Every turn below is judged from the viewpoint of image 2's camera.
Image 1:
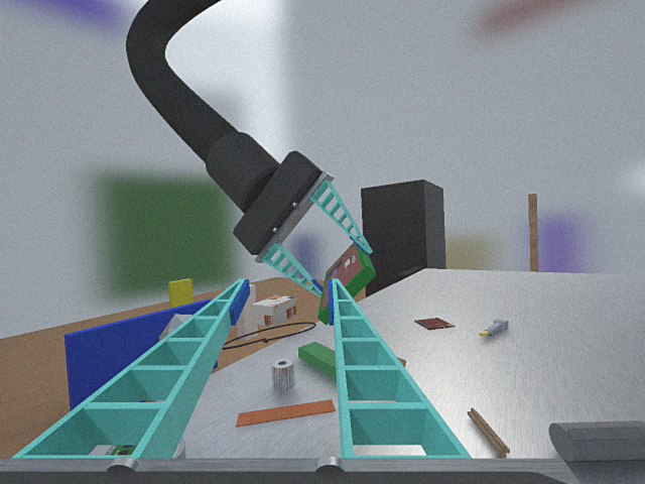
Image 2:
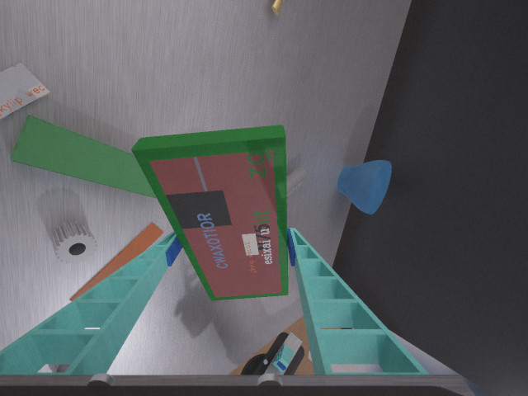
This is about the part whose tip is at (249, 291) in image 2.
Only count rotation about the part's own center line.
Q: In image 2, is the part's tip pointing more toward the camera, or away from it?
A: Away

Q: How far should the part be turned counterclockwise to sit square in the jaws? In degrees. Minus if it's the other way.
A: -2
